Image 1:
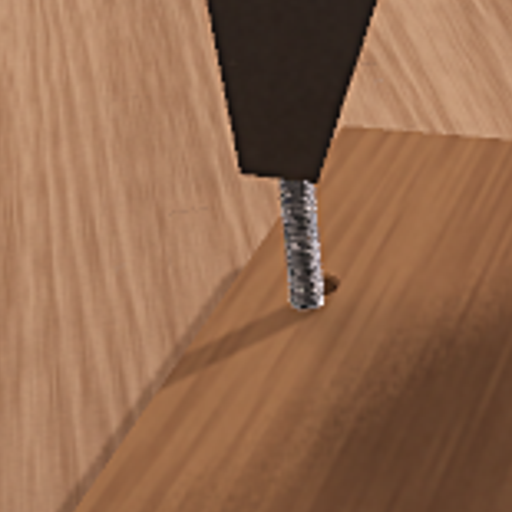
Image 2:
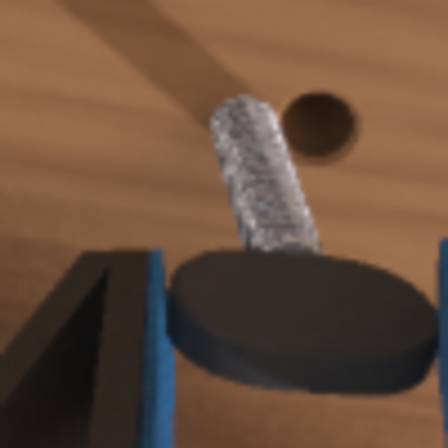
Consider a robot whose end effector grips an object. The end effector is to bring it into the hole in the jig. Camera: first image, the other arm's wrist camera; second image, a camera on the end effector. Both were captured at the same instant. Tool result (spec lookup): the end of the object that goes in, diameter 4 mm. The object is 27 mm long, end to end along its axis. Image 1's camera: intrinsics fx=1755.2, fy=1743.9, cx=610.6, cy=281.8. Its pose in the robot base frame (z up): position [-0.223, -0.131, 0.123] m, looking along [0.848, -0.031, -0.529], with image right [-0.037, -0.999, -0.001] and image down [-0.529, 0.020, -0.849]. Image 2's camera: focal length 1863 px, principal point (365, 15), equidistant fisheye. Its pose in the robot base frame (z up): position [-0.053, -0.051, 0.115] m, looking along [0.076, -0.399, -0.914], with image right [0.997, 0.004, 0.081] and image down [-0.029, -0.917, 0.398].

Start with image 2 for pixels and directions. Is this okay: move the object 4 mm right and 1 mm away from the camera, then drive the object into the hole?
No. Swing the object's tail end 7° left, pivoting on its tip. Then make that move, and slide it straight in.
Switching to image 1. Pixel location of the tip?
(307, 303)
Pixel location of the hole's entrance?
(316, 285)
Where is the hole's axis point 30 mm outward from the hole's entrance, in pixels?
(292, 51)
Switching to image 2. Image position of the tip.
(242, 123)
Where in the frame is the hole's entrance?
(317, 127)
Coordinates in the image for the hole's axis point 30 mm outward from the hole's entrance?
(355, 417)
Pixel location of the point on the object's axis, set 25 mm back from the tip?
(314, 350)
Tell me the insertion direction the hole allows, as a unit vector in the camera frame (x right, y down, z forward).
[-0.08, -0.40, 0.91]
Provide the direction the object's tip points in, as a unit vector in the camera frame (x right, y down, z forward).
[-0.20, -0.39, 0.90]
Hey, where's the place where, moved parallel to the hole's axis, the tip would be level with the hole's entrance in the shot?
(242, 121)
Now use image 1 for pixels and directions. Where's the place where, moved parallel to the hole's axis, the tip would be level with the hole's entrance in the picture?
(307, 306)
